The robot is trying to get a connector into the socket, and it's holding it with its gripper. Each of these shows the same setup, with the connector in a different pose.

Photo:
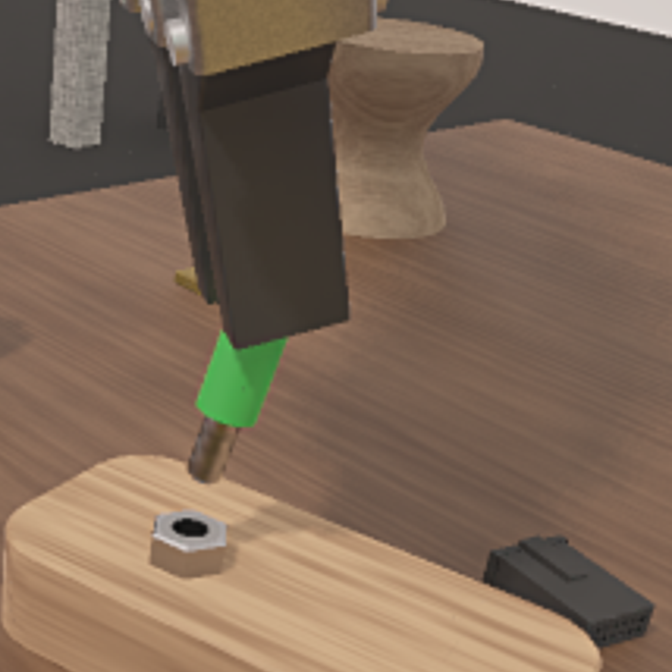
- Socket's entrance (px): (190, 528)
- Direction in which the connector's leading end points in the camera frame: [-0.28, 0.82, 0.50]

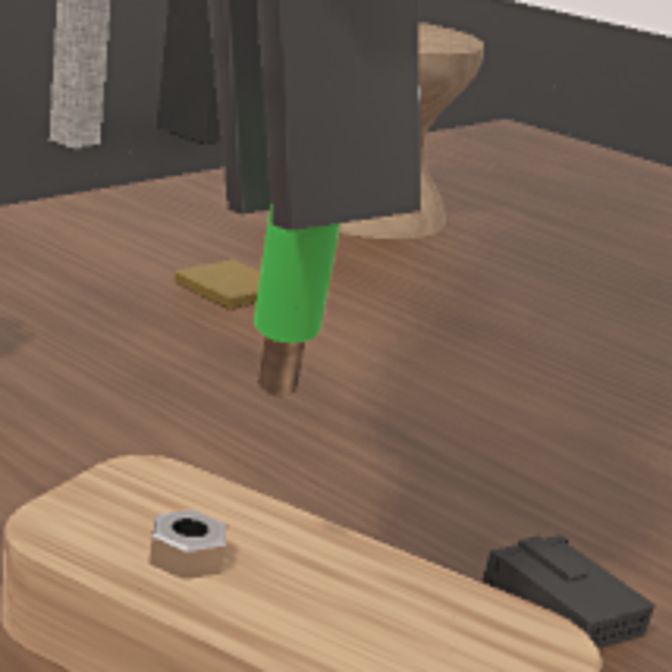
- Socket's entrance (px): (190, 528)
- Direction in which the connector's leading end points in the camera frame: [-0.04, 0.69, 0.72]

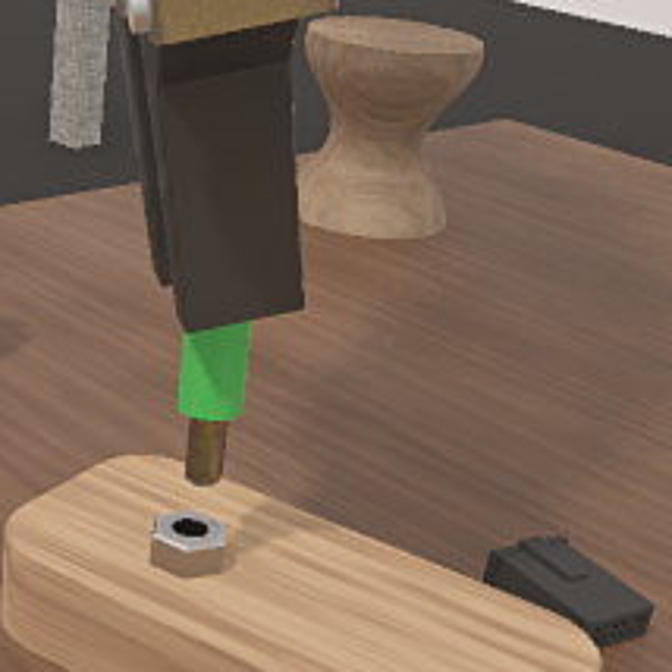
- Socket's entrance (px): (190, 528)
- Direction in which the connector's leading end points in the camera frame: [-0.06, 0.90, 0.44]

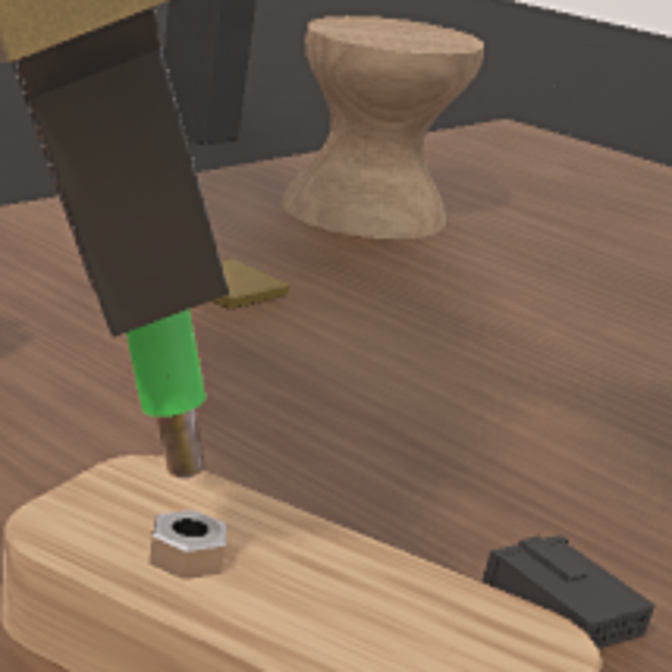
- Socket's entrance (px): (190, 528)
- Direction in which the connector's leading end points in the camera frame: [0.21, 0.85, 0.48]

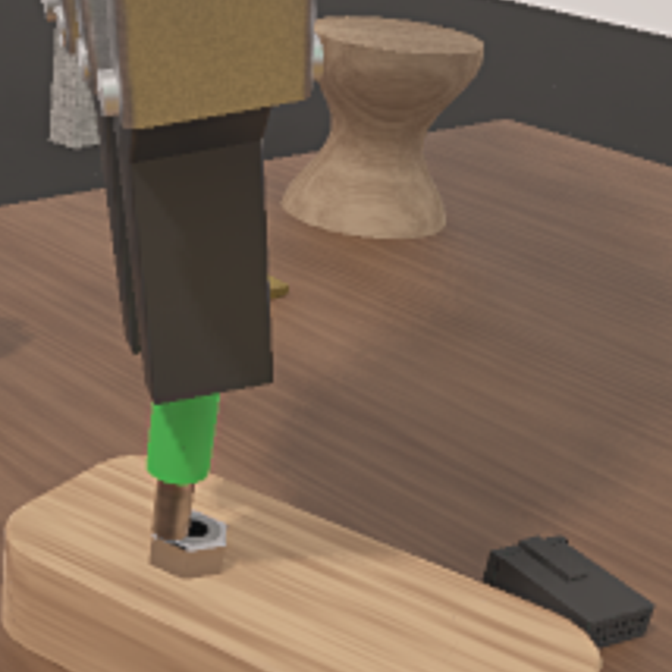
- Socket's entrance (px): (190, 528)
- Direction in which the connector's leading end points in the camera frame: [-0.08, 0.84, 0.54]

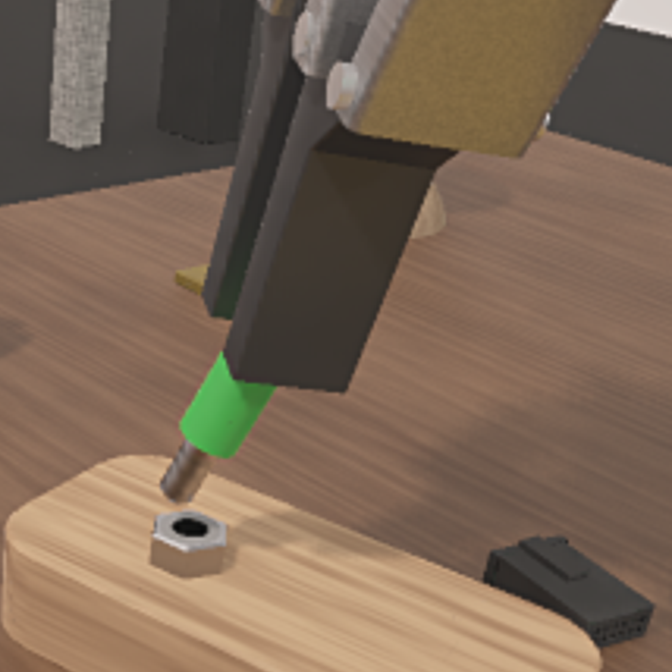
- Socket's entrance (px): (190, 528)
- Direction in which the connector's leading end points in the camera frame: [-0.42, 0.71, 0.56]
